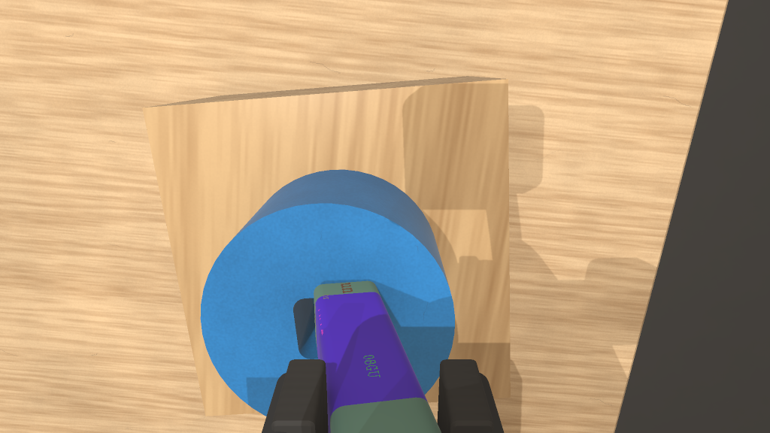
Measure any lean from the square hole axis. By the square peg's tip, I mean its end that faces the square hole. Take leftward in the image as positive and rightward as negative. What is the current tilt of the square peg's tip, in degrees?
10.3°
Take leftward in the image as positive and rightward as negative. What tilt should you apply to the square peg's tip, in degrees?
-10.3°
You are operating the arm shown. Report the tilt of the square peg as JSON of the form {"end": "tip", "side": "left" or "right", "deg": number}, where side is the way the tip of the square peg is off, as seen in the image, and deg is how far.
{"end": "tip", "side": "left", "deg": 10.3}
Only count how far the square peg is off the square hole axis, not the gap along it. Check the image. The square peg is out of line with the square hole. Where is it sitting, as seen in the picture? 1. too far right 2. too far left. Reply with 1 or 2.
1
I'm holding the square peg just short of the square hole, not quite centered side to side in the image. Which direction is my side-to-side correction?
Leftward.
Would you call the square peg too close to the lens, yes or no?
Yes
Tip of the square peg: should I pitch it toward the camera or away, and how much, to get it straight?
Toward, 3.9°
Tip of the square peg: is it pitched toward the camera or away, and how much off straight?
Away, 3.9°
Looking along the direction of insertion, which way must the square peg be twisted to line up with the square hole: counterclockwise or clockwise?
counterclockwise
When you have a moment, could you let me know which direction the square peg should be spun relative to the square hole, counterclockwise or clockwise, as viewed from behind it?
Counterclockwise
